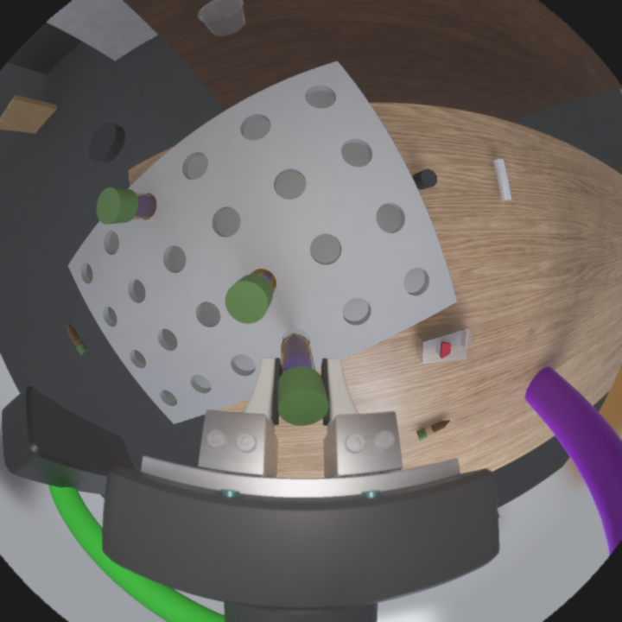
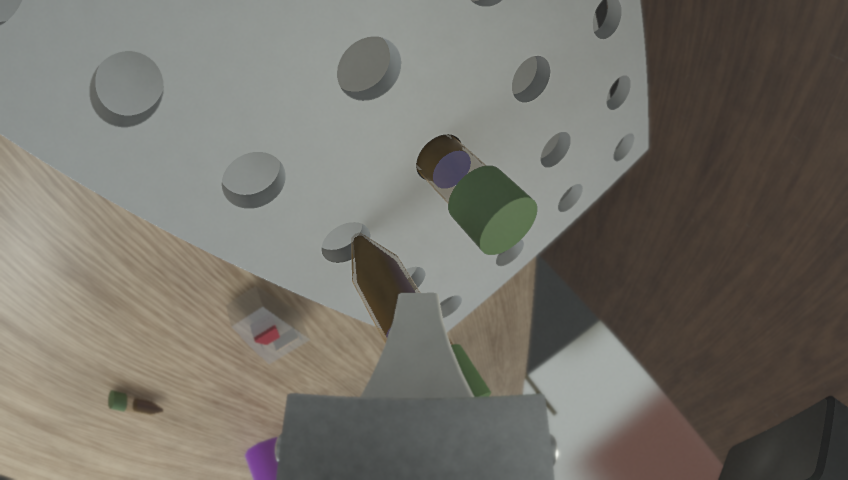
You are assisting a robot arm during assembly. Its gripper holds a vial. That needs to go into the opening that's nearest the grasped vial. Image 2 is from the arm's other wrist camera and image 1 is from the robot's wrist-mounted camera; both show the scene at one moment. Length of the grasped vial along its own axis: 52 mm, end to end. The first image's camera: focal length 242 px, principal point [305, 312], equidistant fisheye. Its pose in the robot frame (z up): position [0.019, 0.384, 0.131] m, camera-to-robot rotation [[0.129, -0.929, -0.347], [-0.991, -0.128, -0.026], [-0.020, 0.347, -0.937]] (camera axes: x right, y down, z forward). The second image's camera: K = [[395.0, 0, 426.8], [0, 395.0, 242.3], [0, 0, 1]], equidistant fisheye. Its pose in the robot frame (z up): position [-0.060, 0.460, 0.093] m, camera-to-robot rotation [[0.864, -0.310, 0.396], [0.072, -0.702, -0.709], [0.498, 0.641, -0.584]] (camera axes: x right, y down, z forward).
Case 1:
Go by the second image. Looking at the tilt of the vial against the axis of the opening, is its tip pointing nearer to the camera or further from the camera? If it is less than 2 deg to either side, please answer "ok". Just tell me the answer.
Nearer

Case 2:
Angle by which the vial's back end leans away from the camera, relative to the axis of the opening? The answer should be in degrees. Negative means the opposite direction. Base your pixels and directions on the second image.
7
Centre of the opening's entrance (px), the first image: [296, 341]
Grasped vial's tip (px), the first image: [293, 335]
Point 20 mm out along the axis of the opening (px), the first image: [293, 361]
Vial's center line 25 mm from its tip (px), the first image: [297, 362]
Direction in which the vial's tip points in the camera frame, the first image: [-0.10, -0.35, 0.93]
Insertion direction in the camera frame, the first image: [0.02, -0.35, 0.94]
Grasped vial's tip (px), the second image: [357, 237]
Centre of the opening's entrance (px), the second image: [346, 243]
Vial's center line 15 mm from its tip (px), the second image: [381, 279]
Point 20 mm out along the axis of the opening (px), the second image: [377, 297]
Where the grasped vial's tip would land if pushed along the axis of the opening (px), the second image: [356, 235]
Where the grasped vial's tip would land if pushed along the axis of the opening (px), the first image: [293, 335]

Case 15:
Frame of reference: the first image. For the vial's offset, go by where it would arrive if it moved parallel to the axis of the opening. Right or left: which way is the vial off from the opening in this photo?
It's off to the left.
